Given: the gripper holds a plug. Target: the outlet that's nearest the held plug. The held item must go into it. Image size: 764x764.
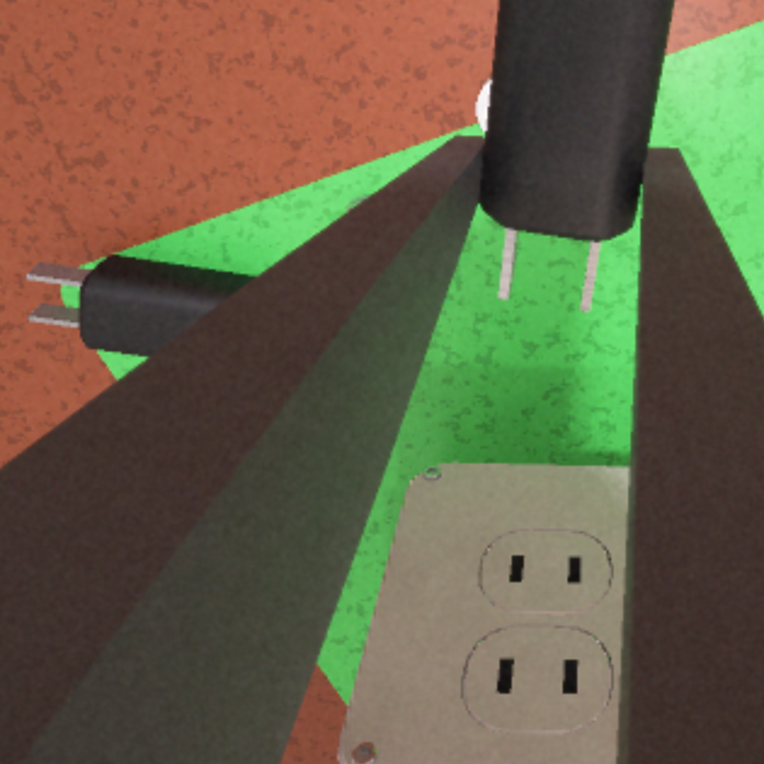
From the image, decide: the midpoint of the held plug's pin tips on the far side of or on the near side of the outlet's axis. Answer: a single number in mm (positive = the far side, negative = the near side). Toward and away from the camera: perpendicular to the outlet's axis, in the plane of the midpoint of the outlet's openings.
-4
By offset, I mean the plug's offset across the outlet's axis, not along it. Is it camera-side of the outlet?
Yes.
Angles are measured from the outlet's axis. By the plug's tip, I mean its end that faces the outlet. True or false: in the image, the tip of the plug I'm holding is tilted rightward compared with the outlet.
False
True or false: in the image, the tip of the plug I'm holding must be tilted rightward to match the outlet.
True
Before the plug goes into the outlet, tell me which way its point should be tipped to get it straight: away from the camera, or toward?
Toward
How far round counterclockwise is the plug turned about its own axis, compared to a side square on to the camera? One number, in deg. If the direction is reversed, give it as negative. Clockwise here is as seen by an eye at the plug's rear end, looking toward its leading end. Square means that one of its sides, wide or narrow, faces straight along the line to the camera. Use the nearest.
-2
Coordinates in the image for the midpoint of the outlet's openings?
(538, 675)
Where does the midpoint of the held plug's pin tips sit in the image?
(546, 295)
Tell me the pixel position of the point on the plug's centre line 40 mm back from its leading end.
(579, 57)
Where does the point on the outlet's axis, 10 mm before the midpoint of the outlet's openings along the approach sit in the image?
(538, 638)
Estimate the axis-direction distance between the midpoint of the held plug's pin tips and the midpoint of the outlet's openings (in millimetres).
89 mm
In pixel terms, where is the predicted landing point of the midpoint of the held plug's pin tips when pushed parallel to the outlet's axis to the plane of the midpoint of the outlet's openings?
(536, 693)
